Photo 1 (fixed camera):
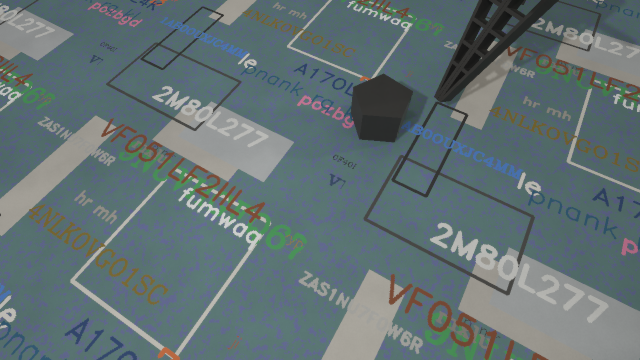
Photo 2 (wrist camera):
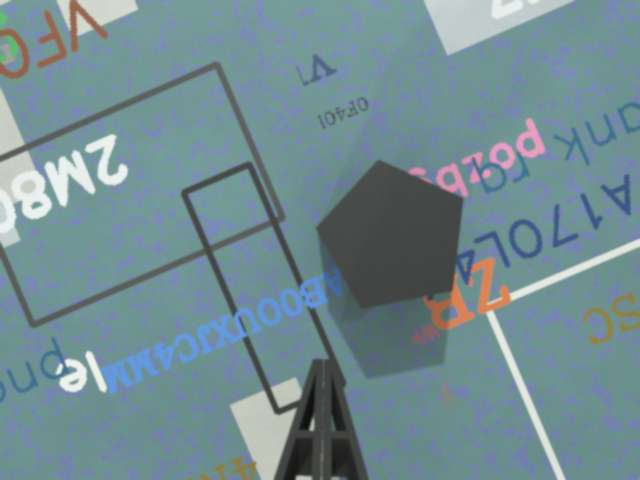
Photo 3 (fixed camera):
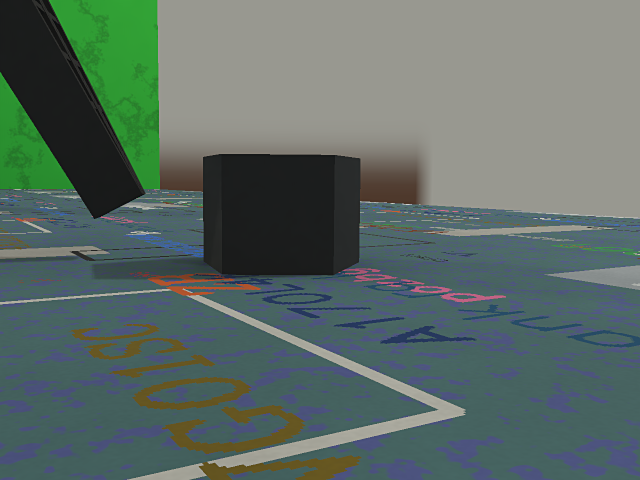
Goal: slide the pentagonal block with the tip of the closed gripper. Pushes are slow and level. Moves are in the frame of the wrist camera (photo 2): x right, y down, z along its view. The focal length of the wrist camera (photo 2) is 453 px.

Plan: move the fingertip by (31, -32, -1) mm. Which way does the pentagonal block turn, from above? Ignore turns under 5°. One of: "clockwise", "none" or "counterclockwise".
counterclockwise

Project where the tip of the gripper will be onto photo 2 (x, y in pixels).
(416, 279)

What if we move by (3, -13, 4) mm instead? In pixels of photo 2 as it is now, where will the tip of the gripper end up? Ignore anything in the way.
(332, 335)

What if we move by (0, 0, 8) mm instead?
(324, 370)

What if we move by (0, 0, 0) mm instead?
(323, 378)
